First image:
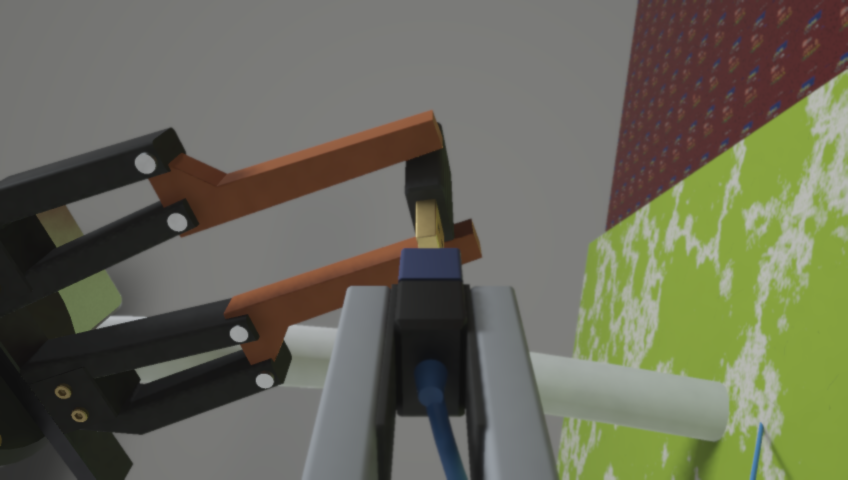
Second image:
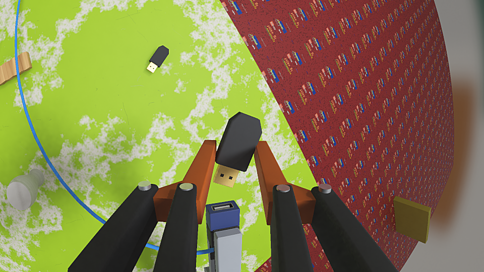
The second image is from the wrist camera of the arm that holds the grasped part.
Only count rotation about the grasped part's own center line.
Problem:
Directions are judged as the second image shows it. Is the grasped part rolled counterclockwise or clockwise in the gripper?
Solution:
Counterclockwise
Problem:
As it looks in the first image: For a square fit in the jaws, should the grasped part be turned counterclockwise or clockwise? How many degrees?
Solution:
Counterclockwise, 11 degrees
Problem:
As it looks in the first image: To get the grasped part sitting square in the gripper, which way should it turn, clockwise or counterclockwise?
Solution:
Counterclockwise
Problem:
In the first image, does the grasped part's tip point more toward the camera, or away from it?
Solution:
Toward
